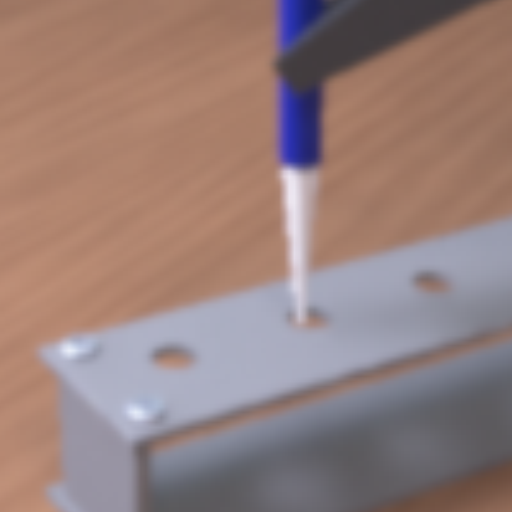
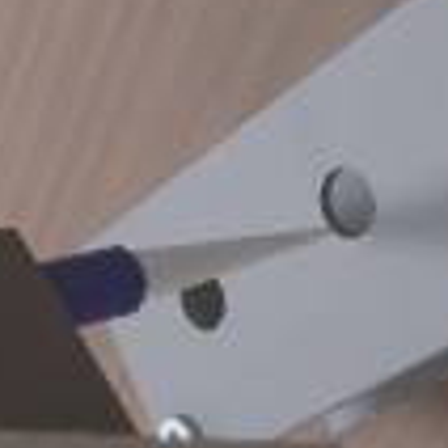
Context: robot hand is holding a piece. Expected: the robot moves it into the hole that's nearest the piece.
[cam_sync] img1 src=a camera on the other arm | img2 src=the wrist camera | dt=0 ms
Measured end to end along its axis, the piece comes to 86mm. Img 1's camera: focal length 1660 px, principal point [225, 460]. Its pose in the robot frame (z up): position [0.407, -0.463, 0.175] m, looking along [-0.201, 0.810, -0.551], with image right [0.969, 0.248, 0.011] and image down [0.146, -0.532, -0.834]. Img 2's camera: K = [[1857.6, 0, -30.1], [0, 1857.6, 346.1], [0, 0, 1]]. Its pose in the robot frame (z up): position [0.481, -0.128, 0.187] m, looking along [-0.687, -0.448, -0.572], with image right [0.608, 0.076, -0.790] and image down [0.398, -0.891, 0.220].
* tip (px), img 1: [301, 321]
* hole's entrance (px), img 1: [309, 318]
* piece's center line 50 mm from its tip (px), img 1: [301, 46]
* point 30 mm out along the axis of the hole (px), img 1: [316, 162]
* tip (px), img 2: [330, 232]
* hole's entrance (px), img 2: [347, 203]
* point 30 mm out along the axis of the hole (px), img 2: [149, 254]
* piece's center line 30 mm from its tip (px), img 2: [125, 279]
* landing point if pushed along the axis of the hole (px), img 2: [337, 230]
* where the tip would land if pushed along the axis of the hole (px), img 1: [301, 326]
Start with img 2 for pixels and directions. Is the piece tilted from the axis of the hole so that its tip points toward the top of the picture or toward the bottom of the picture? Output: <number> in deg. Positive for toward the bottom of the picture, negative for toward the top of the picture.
+1
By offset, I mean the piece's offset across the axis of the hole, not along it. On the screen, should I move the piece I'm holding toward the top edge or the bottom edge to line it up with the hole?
top
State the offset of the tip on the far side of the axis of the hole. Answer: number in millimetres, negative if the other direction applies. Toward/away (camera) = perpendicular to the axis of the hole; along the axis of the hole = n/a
+2
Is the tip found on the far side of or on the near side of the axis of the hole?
far side
